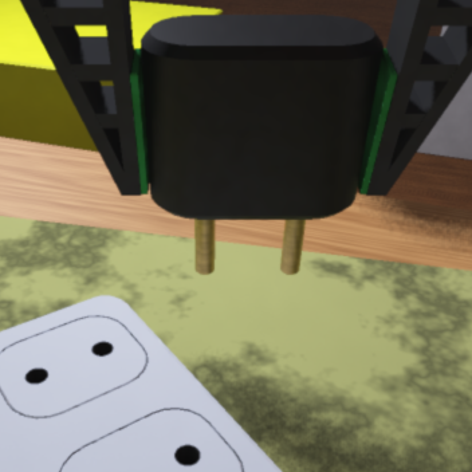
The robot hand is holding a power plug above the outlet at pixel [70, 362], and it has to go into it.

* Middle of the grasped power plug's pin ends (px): (247, 270)
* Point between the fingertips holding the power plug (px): (252, 181)
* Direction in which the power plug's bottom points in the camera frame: [0.00, 0.77, 0.64]
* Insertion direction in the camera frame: [-0.02, 0.78, 0.62]
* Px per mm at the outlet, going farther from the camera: 2.6
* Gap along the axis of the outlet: 35.1 mm
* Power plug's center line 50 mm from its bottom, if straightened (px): (267, 33)
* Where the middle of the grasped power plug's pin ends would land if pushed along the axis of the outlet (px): (238, 380)

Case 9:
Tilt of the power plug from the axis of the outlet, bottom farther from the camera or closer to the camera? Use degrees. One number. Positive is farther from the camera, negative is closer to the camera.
1

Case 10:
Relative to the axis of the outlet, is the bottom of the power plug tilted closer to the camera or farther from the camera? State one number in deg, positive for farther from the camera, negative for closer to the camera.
1

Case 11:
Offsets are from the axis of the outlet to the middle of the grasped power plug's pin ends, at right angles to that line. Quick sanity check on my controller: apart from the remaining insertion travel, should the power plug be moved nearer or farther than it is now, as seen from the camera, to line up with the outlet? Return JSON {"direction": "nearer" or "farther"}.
{"direction": "farther"}

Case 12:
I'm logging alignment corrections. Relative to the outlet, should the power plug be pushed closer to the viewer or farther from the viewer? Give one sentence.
It should be pushed farther from the viewer.

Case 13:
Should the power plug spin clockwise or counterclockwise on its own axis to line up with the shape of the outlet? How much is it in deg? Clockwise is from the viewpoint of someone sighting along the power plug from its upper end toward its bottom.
Counterclockwise, 34°

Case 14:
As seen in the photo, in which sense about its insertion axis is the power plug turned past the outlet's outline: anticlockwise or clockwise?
clockwise

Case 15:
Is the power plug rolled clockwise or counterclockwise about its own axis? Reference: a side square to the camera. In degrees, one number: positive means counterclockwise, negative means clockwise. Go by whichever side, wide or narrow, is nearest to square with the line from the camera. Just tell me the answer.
5

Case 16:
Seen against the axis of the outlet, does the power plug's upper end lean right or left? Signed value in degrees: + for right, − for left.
-1

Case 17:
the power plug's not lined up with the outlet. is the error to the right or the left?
to the right
